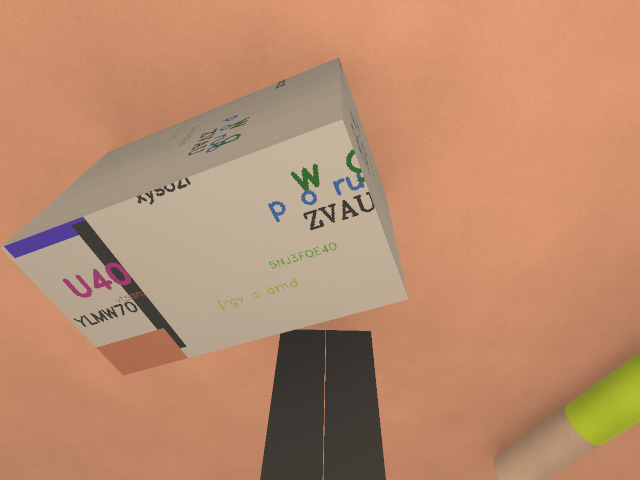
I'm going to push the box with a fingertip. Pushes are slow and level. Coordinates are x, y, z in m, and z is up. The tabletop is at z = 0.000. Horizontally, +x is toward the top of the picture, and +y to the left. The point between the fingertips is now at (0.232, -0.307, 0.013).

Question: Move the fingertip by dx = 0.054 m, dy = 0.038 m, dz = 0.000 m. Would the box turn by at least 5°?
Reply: Yes.

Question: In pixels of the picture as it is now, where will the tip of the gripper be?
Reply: (171, 198)
